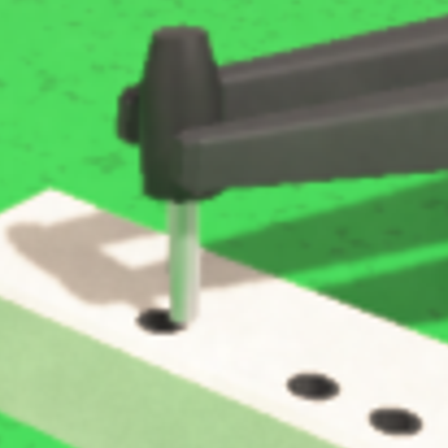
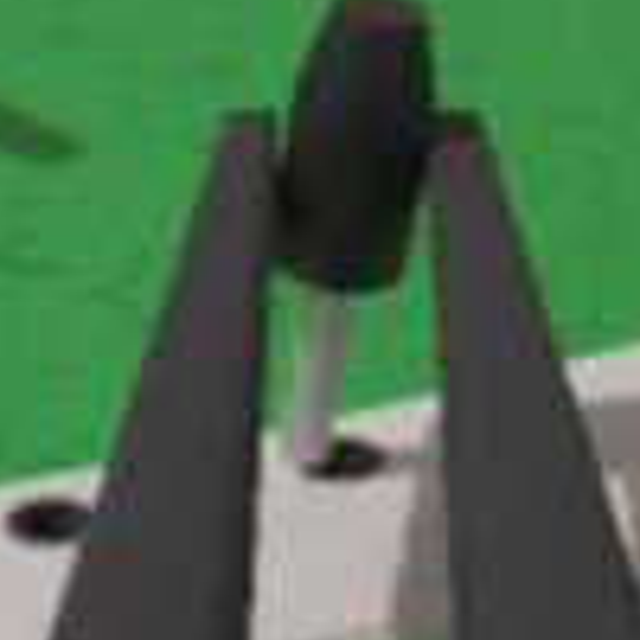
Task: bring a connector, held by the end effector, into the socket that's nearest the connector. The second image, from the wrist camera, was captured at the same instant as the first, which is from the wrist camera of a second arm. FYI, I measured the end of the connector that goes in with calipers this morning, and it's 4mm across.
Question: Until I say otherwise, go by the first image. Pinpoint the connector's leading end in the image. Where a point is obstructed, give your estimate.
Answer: [184, 320]
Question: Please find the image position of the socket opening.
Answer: [160, 322]
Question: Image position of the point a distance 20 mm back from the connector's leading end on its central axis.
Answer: [182, 175]
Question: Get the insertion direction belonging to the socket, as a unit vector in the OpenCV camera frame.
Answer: [-0.05, 0.88, 0.46]
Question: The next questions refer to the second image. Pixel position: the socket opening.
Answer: [342, 459]
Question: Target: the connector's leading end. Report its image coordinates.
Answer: [302, 456]
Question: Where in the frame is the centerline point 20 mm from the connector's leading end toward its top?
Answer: [341, 235]
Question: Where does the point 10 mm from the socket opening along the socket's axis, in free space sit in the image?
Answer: [341, 352]
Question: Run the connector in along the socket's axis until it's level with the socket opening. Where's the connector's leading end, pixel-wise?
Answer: [302, 471]
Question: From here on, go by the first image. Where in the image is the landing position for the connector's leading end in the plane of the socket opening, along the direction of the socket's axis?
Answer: [184, 330]
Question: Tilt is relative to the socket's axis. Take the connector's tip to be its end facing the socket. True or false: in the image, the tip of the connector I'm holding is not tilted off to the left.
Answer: True
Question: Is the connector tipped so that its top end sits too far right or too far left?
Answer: left
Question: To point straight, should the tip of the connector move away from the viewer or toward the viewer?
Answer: away
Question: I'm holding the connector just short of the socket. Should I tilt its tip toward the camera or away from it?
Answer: Away from the camera.
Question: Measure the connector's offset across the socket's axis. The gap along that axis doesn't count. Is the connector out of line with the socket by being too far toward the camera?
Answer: Yes
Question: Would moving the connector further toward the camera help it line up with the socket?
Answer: No
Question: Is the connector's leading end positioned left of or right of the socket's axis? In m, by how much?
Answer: 0.0031 m right
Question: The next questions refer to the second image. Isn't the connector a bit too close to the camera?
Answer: Yes
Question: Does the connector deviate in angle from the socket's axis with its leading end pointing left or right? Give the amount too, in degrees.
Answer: 9° left
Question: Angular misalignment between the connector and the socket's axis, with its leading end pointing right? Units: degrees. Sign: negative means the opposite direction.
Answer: -9
